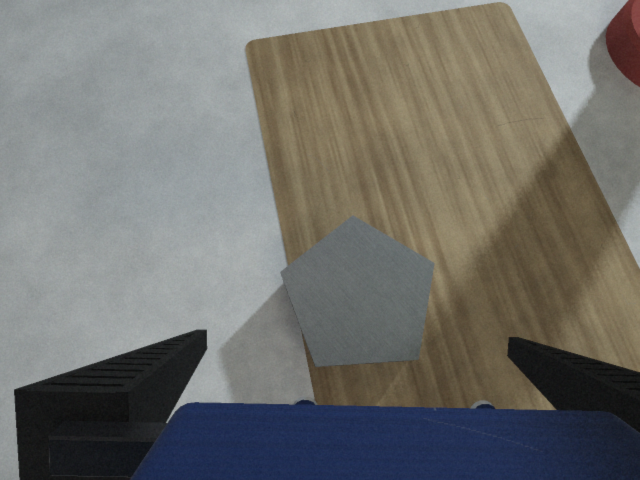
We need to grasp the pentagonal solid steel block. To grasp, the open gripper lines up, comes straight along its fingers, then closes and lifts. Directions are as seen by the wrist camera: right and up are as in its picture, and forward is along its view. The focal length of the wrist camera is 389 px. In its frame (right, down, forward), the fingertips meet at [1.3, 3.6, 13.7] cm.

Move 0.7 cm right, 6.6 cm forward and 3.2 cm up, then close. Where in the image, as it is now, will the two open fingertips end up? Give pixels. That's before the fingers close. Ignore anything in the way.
[257, 245] and [460, 251]

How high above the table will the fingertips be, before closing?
2.6 cm

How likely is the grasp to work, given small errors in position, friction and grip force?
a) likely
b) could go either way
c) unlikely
c

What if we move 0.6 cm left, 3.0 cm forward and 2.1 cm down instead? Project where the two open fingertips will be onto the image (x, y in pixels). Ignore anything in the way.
[214, 370] and [461, 375]

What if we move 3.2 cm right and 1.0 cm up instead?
[297, 311] and [597, 318]
